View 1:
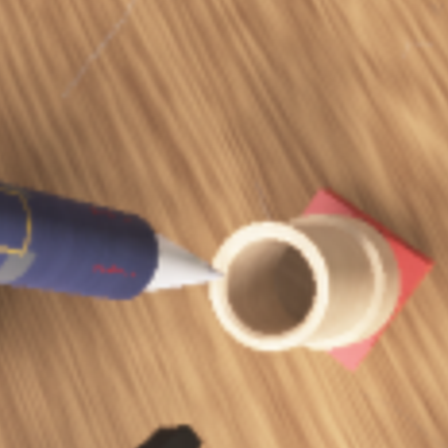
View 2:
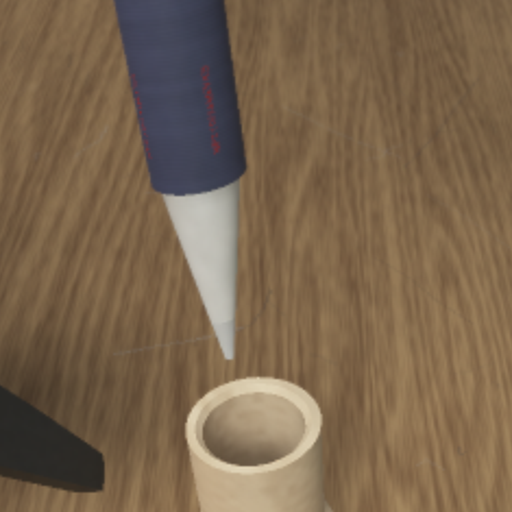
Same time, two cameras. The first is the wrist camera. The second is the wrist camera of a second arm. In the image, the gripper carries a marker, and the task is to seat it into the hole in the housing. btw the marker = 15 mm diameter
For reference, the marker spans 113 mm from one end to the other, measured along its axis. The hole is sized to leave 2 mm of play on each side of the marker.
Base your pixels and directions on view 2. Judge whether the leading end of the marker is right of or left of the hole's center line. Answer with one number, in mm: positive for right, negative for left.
-2.7

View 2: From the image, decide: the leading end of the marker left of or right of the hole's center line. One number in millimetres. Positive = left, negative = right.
2.7

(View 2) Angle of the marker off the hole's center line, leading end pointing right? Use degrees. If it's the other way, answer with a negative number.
2

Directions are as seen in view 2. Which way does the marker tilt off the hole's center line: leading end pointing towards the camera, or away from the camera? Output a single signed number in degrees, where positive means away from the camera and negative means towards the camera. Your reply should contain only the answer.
-10

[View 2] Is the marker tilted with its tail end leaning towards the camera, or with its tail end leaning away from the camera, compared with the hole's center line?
Away

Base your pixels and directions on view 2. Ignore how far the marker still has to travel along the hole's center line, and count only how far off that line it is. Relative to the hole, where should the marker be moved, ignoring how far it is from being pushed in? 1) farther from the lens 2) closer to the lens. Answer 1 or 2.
2

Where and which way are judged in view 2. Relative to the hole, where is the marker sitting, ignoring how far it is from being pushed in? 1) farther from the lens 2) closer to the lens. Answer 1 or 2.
1
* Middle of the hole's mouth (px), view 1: (267, 286)
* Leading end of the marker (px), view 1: (219, 275)
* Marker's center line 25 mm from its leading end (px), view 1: (145, 260)
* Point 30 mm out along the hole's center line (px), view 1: (203, 292)
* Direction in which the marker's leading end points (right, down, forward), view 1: [0.63, 0.15, 0.76]
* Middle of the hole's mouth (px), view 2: (253, 423)
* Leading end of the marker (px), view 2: (229, 357)
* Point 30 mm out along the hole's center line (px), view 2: (237, 284)
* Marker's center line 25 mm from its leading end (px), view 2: (205, 217)
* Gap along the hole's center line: 11.6 mm
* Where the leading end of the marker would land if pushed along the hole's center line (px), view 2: (236, 407)
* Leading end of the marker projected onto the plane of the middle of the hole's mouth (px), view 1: (243, 273)

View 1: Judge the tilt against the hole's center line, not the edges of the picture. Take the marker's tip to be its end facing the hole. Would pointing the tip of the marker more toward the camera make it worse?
Yes

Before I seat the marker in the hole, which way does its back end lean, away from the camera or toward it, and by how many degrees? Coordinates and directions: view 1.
Away from the camera, by 7 degrees.
